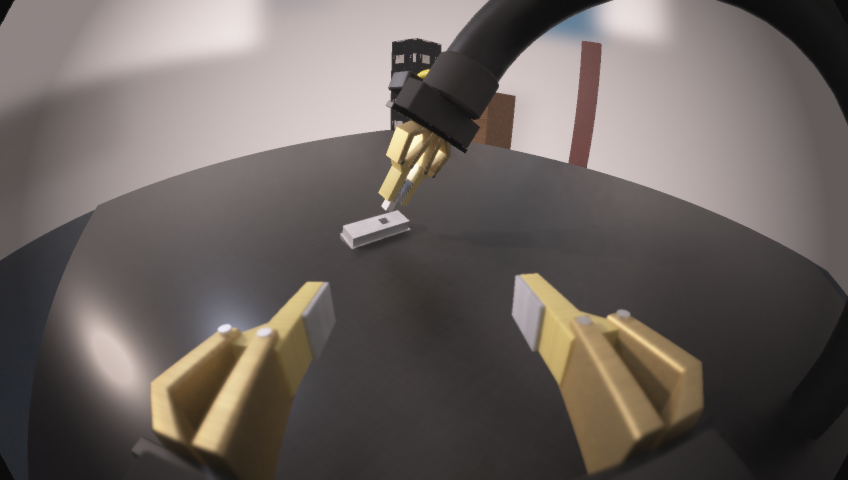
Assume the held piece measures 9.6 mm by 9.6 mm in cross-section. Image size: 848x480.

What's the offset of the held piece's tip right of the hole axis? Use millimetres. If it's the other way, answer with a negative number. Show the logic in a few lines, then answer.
Tip at (386, 209), hole at (384, 220)
Gap along the axis ≈ 17.4 mm
Pushed straight in, it lands at (384, 221)
Its miss has a component of 0.7 px right
Scale that way ≈ 0.85 px/mm
Offset = 0.7 / 0.85 = 0.8 mm
=> 0.8
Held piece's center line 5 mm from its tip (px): (388, 205)
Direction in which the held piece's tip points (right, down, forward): [-0.50, 0.81, 0.29]
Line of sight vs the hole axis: 55 deg
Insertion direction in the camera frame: [-0.18, 0.77, 0.61]
